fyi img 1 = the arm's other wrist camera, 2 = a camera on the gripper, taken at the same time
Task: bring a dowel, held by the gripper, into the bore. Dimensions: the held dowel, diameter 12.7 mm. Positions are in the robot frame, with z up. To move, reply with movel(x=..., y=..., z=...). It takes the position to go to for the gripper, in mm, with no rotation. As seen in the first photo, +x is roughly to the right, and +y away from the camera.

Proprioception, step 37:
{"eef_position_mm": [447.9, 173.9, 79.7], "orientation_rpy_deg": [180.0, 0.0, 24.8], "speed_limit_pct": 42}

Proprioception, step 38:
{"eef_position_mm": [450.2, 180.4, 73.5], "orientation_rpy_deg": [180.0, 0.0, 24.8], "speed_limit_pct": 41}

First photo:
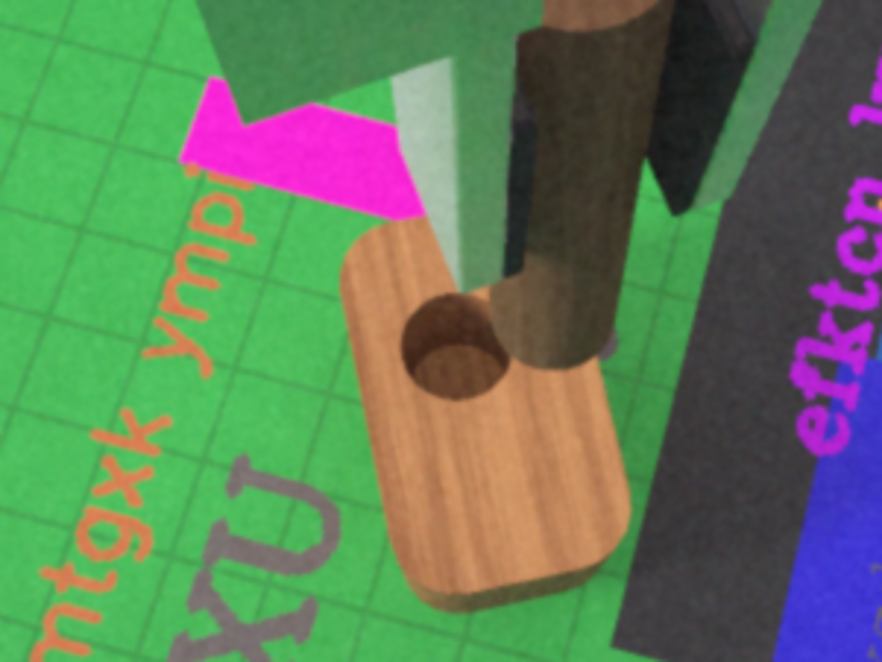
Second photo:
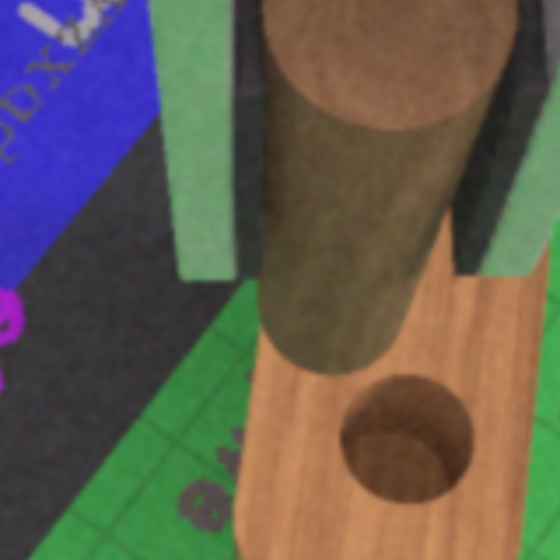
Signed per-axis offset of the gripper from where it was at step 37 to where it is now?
[2.3, 6.5, -6.2]

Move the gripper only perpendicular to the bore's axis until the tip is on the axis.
movel(x=440.0, y=182.7, z=73.5)

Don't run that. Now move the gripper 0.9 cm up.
movel(x=450.2, y=180.4, z=82.5)
